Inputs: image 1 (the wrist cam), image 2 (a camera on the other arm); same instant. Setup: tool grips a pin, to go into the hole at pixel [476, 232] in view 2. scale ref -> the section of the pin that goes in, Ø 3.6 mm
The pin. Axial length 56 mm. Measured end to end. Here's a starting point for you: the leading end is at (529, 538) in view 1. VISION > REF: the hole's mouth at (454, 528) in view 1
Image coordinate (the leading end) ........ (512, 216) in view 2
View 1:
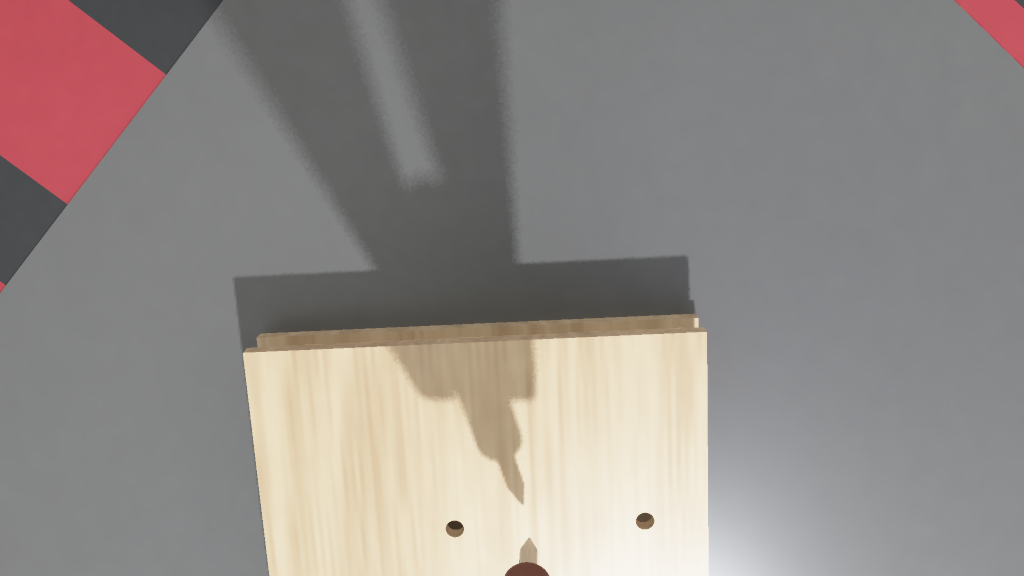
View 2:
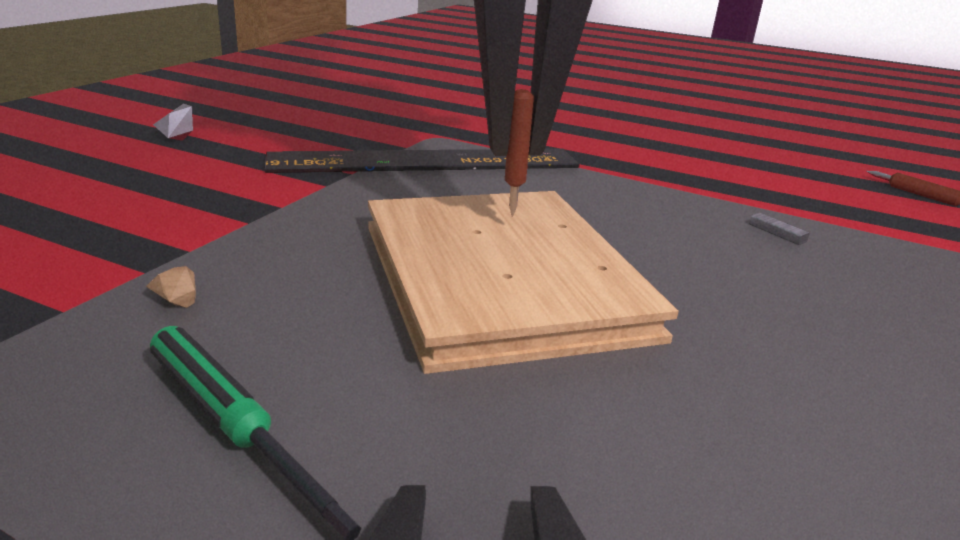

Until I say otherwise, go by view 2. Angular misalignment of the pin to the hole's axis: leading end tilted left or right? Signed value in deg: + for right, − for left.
+1
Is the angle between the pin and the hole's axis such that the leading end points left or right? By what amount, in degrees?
Right, 1°
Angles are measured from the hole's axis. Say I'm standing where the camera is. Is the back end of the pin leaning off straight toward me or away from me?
Toward
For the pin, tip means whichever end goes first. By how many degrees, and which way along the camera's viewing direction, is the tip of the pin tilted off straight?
2° away from the camera
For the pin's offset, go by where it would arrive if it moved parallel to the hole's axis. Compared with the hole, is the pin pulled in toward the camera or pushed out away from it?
Pushed out
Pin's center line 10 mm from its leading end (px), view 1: (528, 563)
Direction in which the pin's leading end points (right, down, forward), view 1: [0.04, -0.26, 0.97]
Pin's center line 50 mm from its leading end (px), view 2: (521, 105)
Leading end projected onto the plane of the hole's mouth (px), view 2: (511, 229)
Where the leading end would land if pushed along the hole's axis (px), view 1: (529, 525)
